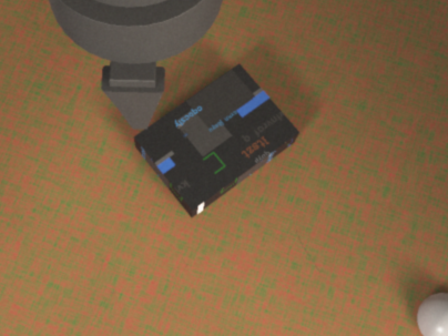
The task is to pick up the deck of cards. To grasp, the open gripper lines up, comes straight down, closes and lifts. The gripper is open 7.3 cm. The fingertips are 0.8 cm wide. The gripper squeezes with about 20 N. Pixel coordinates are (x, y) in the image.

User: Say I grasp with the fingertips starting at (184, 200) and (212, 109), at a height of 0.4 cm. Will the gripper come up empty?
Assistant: Yes.
